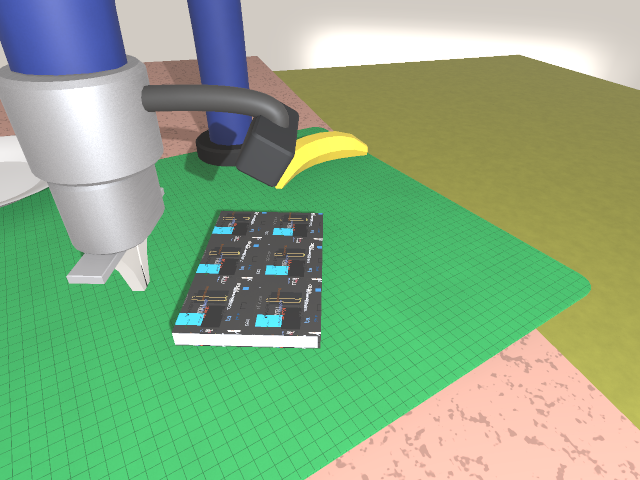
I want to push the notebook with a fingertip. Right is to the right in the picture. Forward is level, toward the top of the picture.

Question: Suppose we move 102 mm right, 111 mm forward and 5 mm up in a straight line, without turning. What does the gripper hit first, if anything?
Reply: The notebook
